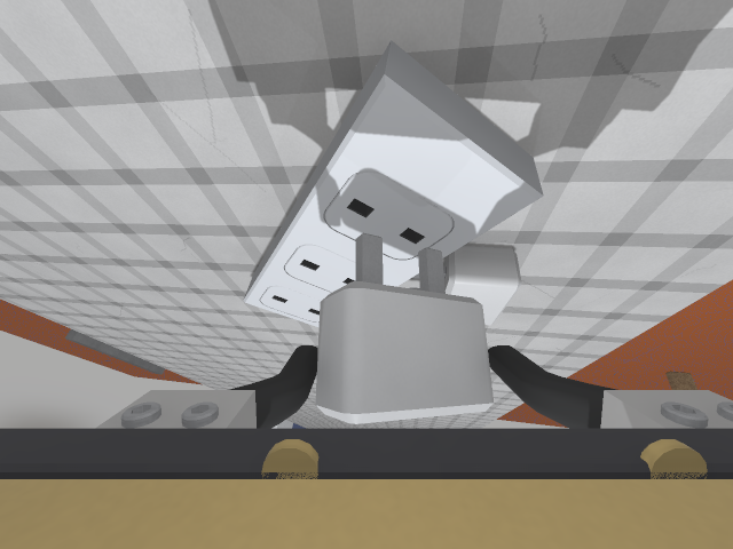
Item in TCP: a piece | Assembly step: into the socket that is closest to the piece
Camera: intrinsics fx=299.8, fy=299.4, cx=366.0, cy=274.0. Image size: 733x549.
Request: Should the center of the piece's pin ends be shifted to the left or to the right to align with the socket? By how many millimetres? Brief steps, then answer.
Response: Tip at [401, 244], socket at [387, 222]
Gap along the axis ≈ 15.1 mm
Pushed straight in, it lands at [404, 207]
Its miss has a component of 15.3 px to the right
Scale that way ≈ 2.97 px/mm
Offset = 15.3 / 2.97 = 5.2 mm
Final answer: Left, 5.2 mm
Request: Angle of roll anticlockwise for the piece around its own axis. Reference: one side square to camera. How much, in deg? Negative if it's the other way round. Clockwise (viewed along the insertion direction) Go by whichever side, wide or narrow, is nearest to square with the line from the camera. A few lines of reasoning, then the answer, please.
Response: Across its tip, its midline runs from [359, 234] to [437, 252]
Square to the camera, that would run from [354, 246] to [449, 241]
So it's rolled about 36° clockwise
Final answer: -36
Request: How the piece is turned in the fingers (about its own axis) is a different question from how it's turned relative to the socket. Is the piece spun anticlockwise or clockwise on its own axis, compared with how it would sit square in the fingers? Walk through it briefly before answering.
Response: Across its tip, its midline runs from [359, 234] to [437, 252]
Square in the fingers, that would run from [353, 244] to [448, 244]
So it's rolled about 29° clockwise
Final answer: Clockwise
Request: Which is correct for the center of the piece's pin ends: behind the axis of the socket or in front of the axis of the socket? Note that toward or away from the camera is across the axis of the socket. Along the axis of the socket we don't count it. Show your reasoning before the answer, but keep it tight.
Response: Tip at [401, 244], socket at [387, 222]
Gap along the axis ≈ 15.1 mm
Pushed straight in, it lands at [404, 207]
Its miss has a component of 16.5 px toward the viewer
Scale that way ≈ 2.09 px/mm
Offset = 16.5 / 2.09 = 7.9 mm
Final answer: In front
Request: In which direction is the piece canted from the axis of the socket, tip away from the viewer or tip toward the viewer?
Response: Toward
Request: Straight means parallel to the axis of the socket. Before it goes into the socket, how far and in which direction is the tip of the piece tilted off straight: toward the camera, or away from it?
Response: 16° toward the camera
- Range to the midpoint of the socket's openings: 10.6 cm
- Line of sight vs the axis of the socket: 48°
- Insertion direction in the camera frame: [0.13, -0.84, 0.53]
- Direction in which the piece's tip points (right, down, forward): [0.00, -0.96, 0.29]
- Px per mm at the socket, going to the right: 2.9
